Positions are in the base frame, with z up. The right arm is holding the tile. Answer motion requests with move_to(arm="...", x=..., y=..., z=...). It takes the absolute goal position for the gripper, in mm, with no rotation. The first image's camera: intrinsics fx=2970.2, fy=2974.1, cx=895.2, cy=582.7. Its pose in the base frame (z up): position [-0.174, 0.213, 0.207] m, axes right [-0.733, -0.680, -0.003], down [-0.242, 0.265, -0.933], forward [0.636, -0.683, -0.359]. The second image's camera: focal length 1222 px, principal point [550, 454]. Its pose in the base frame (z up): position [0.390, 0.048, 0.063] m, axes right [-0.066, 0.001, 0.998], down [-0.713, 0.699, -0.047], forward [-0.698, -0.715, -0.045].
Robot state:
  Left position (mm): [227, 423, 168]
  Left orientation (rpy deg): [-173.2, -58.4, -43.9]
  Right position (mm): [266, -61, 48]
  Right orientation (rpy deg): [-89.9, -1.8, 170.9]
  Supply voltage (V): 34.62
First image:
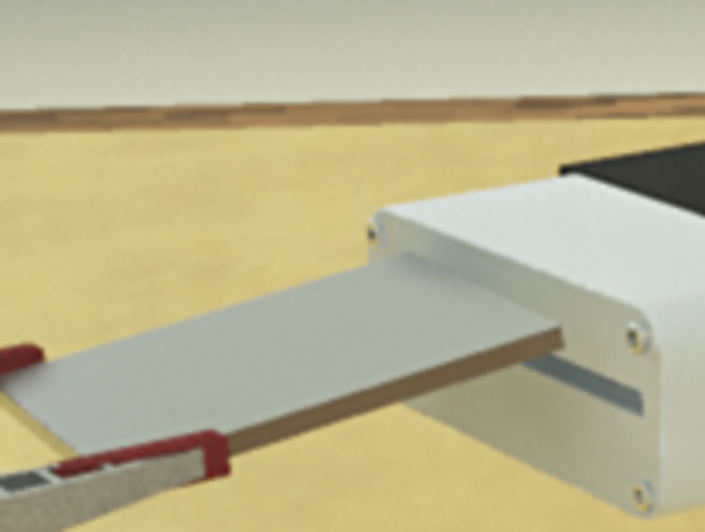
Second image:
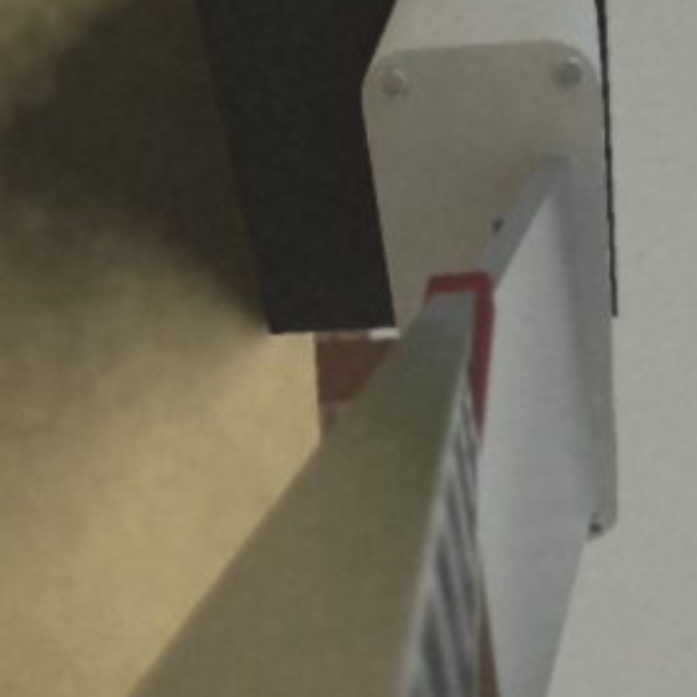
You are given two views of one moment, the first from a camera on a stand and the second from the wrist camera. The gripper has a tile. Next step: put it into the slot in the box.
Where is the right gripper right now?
[266, -61, 48]
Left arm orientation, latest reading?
[-173.2, -58.4, -43.9]
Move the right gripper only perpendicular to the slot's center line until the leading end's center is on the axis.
move_to(arm="right", x=254, y=-59, z=38)
